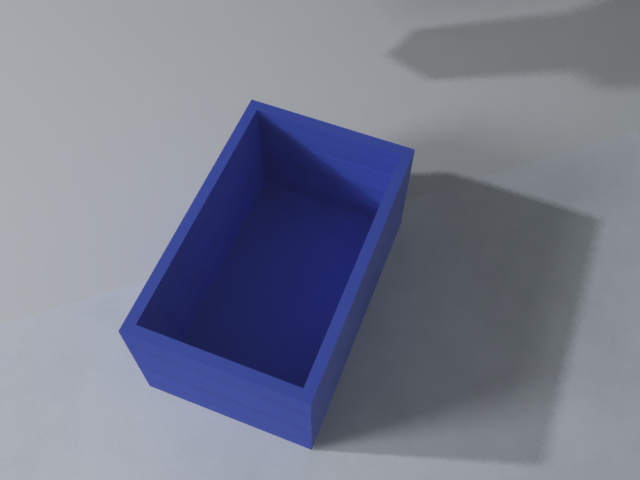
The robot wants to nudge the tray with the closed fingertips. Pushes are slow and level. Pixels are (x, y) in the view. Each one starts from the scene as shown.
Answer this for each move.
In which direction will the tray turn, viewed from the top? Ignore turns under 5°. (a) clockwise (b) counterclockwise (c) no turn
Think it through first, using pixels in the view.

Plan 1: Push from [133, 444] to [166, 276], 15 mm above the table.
Center of mass: [281, 275]
Looking along the push, its line passes 44 mm left of the center of mass.
Pushing on the left turns it clockwise.
Answer: a

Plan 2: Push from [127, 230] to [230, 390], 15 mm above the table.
Center of mass: [281, 275]
Looking along the push, its line passes 38 mm right of the center of mass.
Pushing on the right turns it counterclockwise.
Answer: b

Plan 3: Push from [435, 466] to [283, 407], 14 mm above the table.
Center of mass: [281, 275]
Looking along the push, its line passes 44 mm left of the center of mass.
Pushing on the left turns it clockwise.
Answer: a

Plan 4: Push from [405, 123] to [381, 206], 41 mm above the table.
Center of mass: [281, 275]
Looking along the push, its line passes 30 mm left of the center of mass.
Pushing on the left turns it clockwise.
Answer: a

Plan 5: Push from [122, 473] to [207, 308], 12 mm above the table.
Center of mass: [281, 275]
Looking along the push, its line passes 22 mm left of the center of mass.
Pushing on the left turns it clockwise.
Answer: a
